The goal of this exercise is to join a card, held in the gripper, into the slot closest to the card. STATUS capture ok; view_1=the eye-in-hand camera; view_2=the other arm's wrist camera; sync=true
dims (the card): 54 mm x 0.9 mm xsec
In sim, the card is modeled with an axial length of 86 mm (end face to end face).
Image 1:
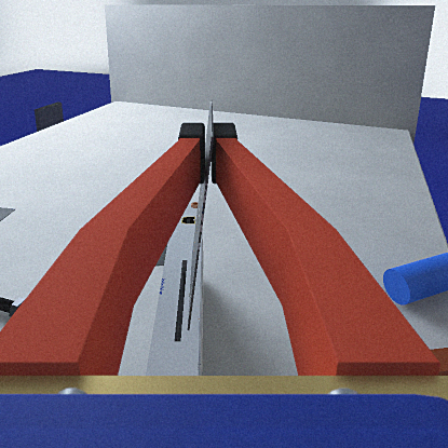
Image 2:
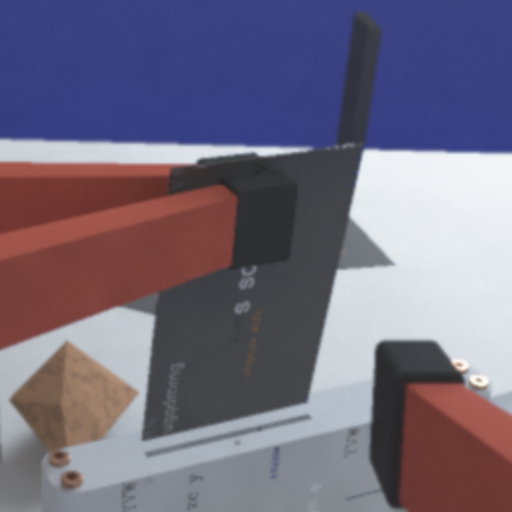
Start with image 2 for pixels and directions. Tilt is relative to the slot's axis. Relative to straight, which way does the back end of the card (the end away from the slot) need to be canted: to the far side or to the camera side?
Far side

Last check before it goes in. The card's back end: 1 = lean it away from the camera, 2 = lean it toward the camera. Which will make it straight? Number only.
1

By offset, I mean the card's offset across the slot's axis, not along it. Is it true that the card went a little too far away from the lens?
No

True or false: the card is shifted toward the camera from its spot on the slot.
True

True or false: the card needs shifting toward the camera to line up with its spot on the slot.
False

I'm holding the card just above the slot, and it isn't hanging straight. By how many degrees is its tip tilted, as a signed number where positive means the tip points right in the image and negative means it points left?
-3°

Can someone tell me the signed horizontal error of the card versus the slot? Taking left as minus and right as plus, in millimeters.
-1.5 mm
